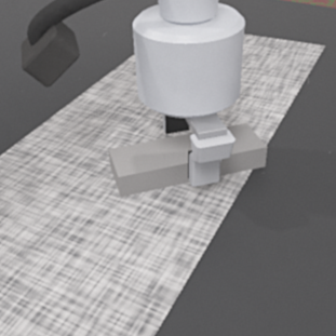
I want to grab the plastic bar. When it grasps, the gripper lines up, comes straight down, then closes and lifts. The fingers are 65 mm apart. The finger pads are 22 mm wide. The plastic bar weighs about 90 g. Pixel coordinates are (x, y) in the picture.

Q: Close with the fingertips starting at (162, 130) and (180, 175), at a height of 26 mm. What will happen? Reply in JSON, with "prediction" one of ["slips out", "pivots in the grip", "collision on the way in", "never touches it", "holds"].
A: {"prediction": "never touches it"}
